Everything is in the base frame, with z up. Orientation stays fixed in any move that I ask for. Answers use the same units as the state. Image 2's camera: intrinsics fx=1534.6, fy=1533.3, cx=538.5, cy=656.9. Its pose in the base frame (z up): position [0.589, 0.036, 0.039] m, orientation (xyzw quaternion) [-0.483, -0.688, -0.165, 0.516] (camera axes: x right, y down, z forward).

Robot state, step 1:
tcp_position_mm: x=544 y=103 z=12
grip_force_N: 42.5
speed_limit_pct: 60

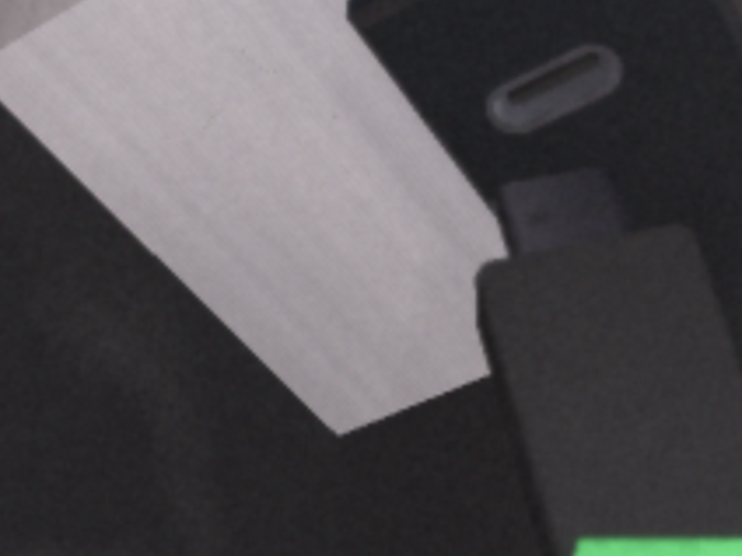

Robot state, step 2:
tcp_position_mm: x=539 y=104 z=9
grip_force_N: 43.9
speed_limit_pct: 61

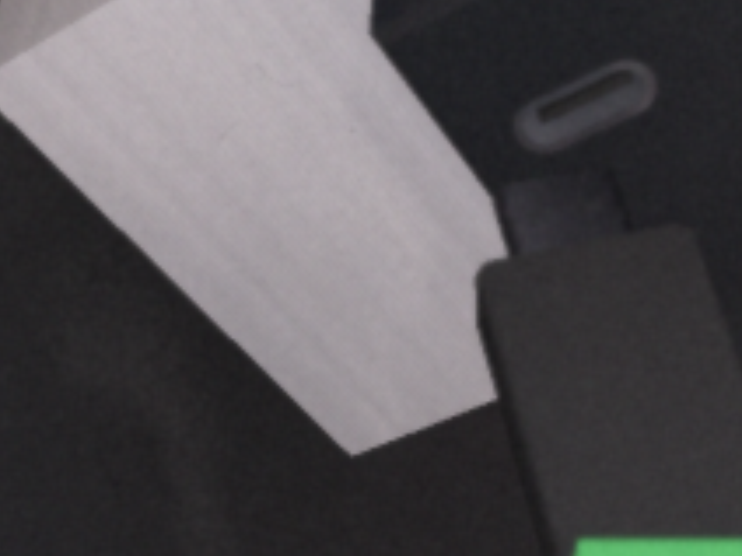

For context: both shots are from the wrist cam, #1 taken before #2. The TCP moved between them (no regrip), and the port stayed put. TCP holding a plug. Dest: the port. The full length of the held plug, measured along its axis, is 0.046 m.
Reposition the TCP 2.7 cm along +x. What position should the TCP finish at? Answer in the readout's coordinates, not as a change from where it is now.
x=566 y=104 z=9
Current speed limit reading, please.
61%
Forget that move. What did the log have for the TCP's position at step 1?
x=544 y=103 z=12
